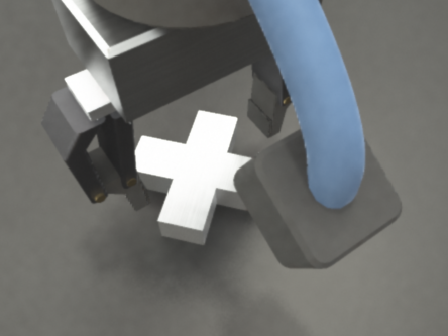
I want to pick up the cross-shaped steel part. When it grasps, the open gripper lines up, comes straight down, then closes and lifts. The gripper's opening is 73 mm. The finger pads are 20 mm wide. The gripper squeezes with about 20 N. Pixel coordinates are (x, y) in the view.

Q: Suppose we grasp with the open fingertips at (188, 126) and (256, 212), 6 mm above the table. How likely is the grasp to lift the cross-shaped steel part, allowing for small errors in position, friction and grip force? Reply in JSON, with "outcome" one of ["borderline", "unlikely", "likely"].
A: {"outcome": "borderline"}
